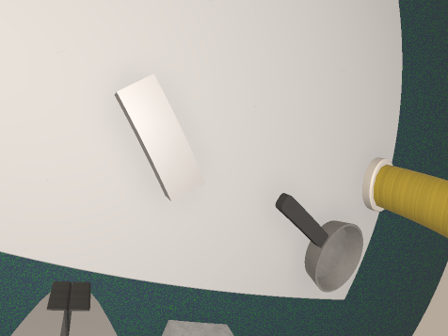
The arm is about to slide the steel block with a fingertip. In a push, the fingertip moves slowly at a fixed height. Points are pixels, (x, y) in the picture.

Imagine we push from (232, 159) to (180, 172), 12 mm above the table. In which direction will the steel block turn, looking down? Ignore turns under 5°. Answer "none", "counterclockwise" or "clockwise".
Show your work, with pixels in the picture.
In the picture, it goes mostly left.
The center of mass is at (160, 138).
The push's line passes below the center of mass.
Pushing left, below the center of mass, turns it clockwise.
Answer: clockwise
